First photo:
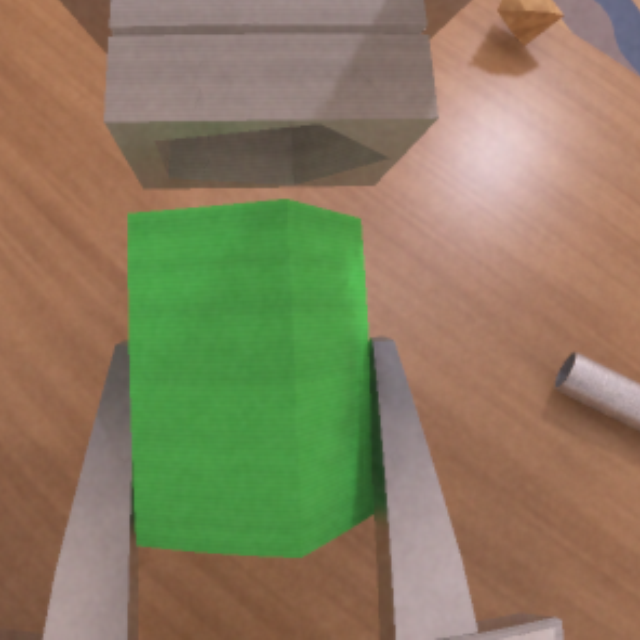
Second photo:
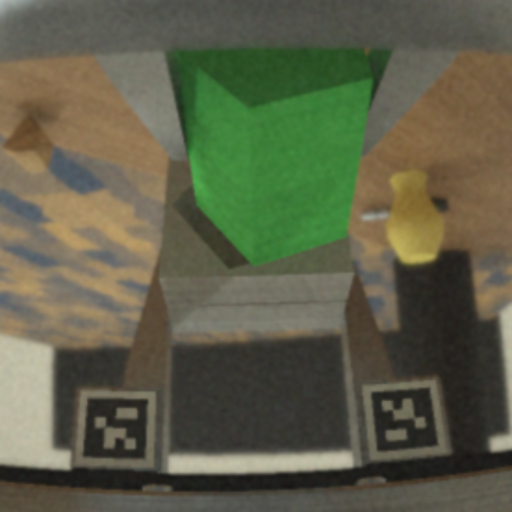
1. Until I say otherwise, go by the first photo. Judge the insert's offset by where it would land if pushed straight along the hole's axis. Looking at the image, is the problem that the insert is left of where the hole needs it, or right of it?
It's left of it.

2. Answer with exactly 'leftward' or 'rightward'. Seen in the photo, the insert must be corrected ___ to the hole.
rightward

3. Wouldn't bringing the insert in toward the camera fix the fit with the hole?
No

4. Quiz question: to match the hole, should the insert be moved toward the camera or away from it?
Away from it
